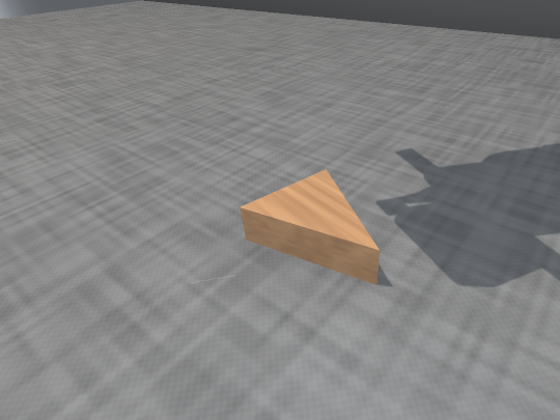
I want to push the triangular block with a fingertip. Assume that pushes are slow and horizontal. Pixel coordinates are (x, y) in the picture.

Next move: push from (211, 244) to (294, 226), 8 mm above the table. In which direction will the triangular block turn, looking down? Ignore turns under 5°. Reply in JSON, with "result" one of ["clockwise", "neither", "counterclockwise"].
{"result": "clockwise"}
